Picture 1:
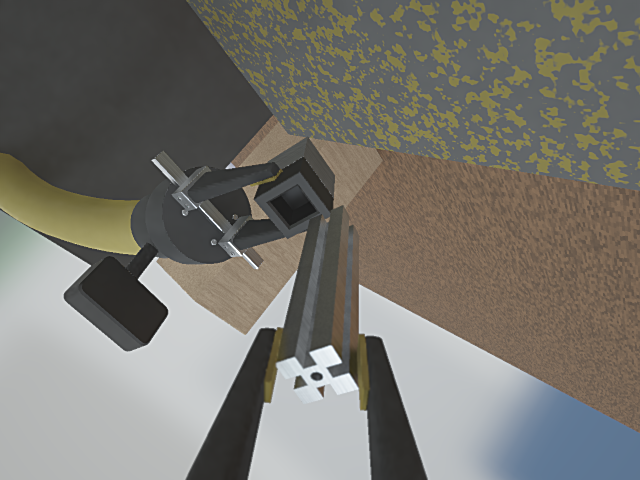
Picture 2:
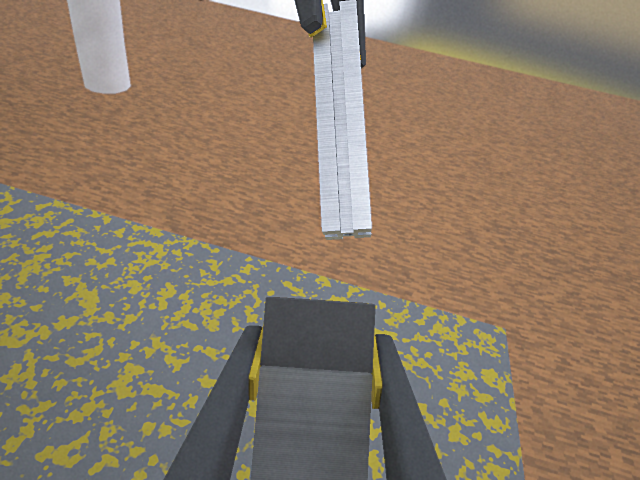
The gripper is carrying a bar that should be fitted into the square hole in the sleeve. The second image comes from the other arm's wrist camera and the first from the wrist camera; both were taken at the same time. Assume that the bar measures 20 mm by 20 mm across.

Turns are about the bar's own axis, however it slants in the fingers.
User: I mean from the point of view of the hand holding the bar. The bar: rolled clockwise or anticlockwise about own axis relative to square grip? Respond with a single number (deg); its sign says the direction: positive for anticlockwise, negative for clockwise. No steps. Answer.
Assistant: 30
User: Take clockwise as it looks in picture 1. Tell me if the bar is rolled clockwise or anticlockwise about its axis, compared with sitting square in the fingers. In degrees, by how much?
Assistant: Anticlockwise, 30°
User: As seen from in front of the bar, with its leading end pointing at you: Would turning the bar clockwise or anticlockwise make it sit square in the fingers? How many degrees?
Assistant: Anticlockwise, 30°
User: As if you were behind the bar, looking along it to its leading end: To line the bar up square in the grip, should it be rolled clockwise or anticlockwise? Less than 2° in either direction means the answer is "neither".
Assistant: Clockwise
